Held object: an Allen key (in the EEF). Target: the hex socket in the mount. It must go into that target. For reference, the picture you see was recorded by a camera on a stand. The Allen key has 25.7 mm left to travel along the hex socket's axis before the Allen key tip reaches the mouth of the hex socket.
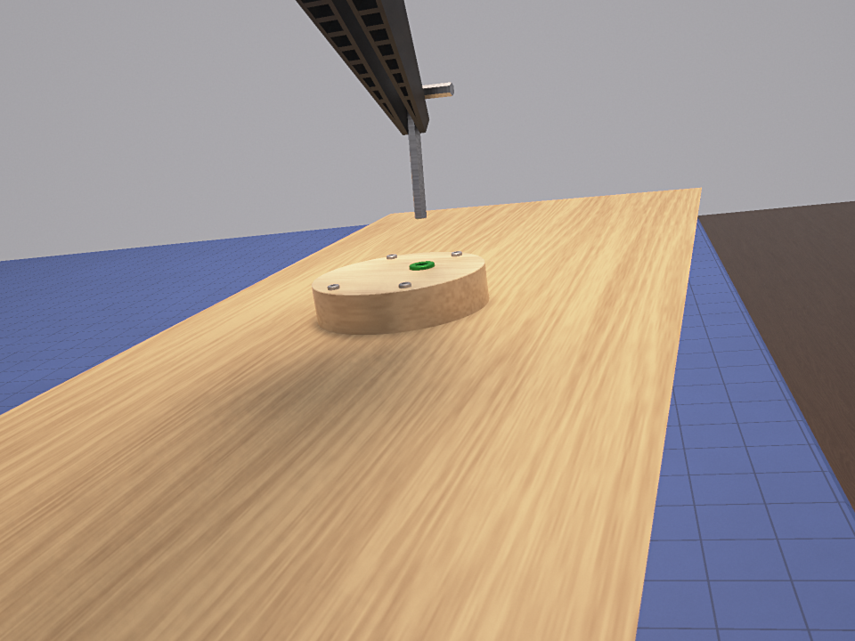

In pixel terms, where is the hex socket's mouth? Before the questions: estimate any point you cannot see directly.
x=421, y=263
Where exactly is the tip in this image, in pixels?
x=420, y=218
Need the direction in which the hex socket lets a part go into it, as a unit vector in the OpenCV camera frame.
[0.13, 0.96, 0.26]
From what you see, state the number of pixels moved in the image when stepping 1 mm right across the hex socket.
1.8
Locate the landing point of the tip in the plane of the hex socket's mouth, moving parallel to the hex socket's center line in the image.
x=426, y=263
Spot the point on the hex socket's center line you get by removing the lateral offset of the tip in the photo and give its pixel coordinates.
x=415, y=219
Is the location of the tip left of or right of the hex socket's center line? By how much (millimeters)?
right, 3.0 mm
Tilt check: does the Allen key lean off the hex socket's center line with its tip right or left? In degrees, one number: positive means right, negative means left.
-3
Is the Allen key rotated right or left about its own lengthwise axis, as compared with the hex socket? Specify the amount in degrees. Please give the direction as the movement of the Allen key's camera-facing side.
Hard to tell from this view: somewhere between 2° left and 34° right. A closer look or another angle would help.
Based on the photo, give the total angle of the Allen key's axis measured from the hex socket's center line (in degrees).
6°
